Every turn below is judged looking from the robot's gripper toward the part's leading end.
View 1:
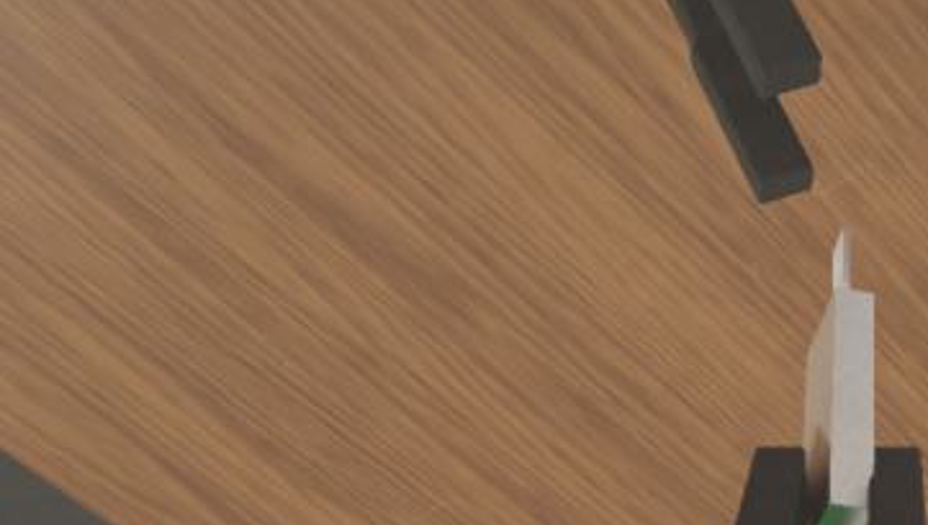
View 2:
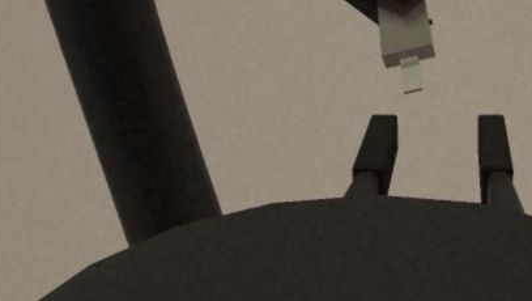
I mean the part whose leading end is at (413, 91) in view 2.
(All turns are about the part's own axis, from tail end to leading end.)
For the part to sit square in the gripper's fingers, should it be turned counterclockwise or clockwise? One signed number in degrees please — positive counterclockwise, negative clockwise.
16.5

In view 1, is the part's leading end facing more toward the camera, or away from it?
away

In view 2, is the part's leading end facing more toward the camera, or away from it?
toward
